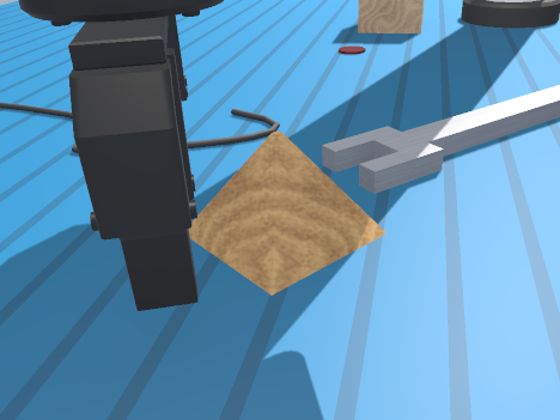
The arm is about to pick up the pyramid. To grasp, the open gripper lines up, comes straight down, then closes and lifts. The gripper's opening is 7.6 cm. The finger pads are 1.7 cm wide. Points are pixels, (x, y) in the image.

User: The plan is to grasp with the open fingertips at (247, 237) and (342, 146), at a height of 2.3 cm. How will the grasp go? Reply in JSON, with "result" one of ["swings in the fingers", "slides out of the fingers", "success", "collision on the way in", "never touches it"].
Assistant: {"result": "slides out of the fingers"}
